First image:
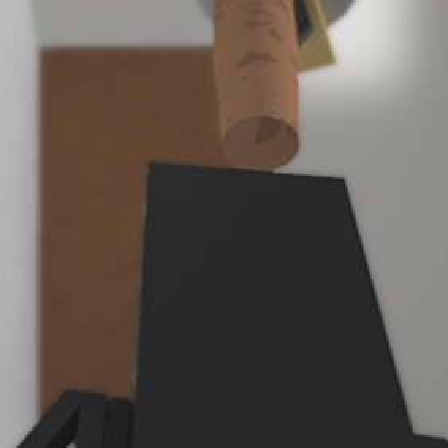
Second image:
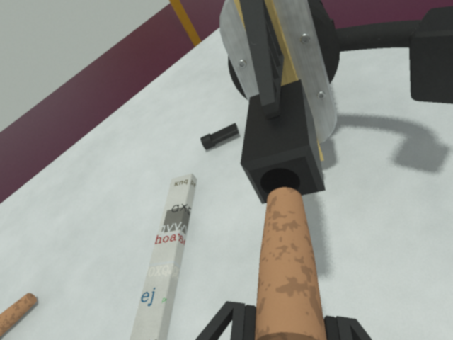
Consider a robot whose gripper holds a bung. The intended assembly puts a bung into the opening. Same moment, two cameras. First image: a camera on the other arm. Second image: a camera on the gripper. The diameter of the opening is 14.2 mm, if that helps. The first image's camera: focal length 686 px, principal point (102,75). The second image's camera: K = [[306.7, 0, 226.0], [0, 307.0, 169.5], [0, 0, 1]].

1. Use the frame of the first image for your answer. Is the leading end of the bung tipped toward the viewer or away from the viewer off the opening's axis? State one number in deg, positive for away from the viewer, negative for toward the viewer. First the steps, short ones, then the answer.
Leading end at (260,145)
30 mm back along its center line: (253,28)
If it were straight, that would be at (244,31)
The difference has a component of 1.6 px toward the viewer
At about 4.8 px/mm, that's 1.6 / 4.8 = 0.3 mm
Its rear end leans asin(0.3 / 30) = 1° that way, so its leading end points away from the viewer
Answer: 1
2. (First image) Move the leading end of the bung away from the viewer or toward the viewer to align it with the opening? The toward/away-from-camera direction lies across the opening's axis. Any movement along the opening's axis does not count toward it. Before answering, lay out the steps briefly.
The first image: leading end at (260,145), opening at (226,235)
The second image: leading end at (284,200), opening at (280,183)
Let g be the gap along the axis, d the offset away from the first image's camera, and s the offset to the right in the first image
s ≈ 5.7 mm
In the first image it looks 12.2 mm out along the axis: 0.75 g - 0.66 d + 0.03 s = 12.2
In the second image it looks 1.4 mm across the axis (right is positive): -1.0 d - 0.1 s = 1.4
Solving: g = 14.3 mm, d = -2.0 mm
Answer: away
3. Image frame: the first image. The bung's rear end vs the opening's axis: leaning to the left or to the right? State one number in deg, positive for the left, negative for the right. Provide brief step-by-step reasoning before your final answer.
Leading end at (260,145)
30 mm back along its center line: (253,28)
If it were straight, that would be at (244,31)
The difference has a component of 9.3 px to the right
At about 5.82 px/mm, that's 9.3 / 5.82 = 1.6 mm
Its rear end leans asin(1.6 / 30) = 3° that way, so its leading end points to the left
Answer: -3
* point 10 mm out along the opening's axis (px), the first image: (222,179)
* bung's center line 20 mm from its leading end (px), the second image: (286,253)
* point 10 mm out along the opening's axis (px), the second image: (280,203)
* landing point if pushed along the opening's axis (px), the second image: (283,170)
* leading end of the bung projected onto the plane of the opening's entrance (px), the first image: (271,221)
